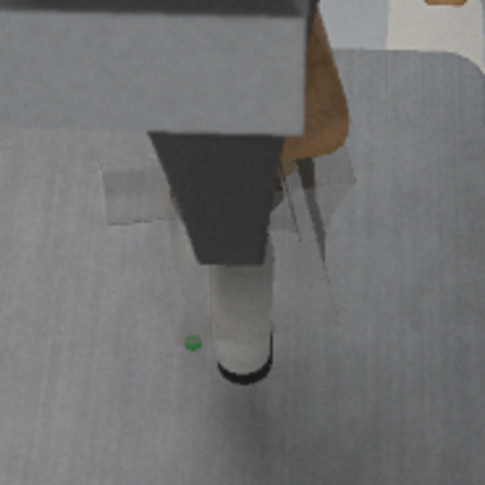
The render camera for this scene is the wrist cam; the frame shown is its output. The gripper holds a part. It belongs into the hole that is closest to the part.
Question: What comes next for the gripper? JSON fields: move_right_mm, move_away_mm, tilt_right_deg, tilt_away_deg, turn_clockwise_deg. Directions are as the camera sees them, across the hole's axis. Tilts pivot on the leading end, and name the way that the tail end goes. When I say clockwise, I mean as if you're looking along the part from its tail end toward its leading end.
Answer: {"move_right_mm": 0.8, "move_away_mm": 3.0, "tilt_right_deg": -3, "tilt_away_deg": -3, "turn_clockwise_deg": 13}
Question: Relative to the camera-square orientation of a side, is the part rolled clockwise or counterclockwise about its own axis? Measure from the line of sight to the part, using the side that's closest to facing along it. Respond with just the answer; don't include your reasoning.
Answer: Counterclockwise
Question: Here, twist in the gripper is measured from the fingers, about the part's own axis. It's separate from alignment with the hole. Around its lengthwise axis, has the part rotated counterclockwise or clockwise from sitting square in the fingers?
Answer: Counterclockwise
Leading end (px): [238, 336]
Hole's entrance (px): [245, 344]
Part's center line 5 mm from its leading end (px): [239, 305]
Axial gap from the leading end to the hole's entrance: 5.9 mm
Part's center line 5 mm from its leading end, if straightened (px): [236, 307]
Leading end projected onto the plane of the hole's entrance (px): [239, 367]
